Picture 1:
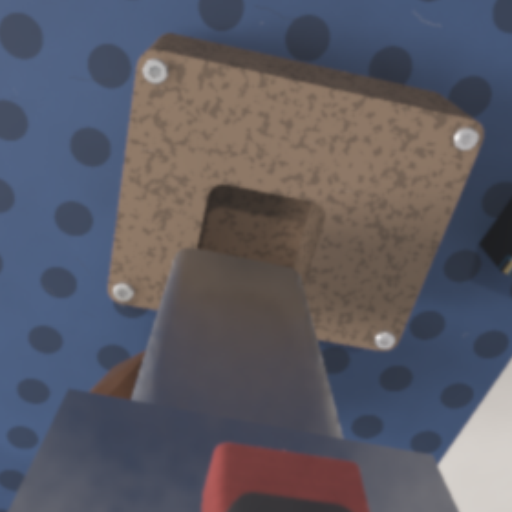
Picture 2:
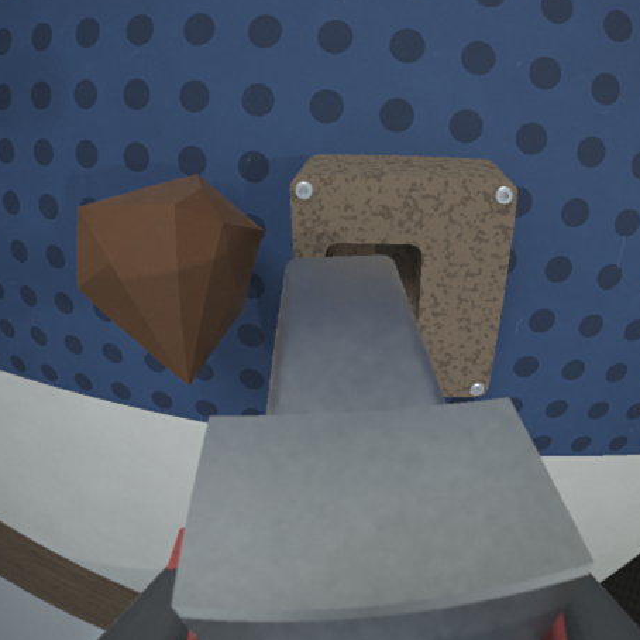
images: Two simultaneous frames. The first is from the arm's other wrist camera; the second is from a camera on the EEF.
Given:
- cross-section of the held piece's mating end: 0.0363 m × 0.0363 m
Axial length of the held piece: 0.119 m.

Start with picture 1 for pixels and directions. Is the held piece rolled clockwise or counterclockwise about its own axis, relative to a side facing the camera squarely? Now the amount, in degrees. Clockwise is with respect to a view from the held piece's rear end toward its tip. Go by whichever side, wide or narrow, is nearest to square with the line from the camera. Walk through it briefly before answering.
Across its tip, its midline runs from (169, 302) to (285, 325)
Square to the camera, that would run from (169, 311) to (286, 316)
So it's rolled about 10° clockwise
Answer: 10° clockwise

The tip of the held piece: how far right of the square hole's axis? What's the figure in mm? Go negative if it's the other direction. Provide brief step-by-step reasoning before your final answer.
Tip at (228, 313), square hole at (257, 246)
Gap along the axis ≈ 25.4 mm
Pushed straight in, it lands at (229, 270)
Its miss has a component of 27.1 px left
Scale that way ≈ 3.09 px/mm
Offset = 27.1 / 3.09 = 8.8 mm
Answer: -8.8

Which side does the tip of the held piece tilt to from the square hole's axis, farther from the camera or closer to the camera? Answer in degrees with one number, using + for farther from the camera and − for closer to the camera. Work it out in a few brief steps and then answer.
If it were straight, the held piece would be seen about 34° from end-on
It's seen about 26° from end-on
Its rear end leans 34 - 26 = 8° closer to the camera, so its tip points farther from the camera
Answer: 8

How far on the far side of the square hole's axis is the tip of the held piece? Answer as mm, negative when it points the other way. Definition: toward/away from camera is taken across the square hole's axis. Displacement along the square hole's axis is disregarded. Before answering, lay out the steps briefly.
Picture 1: tip at (228, 313), square hole at (257, 246)
Picture 2: tip at (341, 304), square hole at (373, 287)
Let g be the gap along the axis, d the offset away from picture 1's camera, and s the offset to the right in picture 1
s ≈ -8.8 mm
In picture 1 it looks 19.0 mm out along the axis: 0.46 g + 0.89 d + 0.05 s = 19.0
In picture 2 it looks -10.7 mm across the axis (right is positive): -0.97 d + 0.25 s = -10.7
Solving: g = 25.3 mm, d = 8.8 mm
Answer: 8.8
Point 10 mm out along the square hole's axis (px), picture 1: (257, 261)
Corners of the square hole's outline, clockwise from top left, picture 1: (210, 181), (329, 205), (298, 305), (189, 284)
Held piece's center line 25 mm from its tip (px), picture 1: (226, 359)
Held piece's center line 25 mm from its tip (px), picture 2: (345, 344)
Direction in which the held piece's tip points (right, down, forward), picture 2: [-0.14, -0.41, 0.90]
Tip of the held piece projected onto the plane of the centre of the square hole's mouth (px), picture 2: (346, 271)

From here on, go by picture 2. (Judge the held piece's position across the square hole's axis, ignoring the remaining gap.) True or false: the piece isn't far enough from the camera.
True

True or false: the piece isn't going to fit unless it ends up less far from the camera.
False
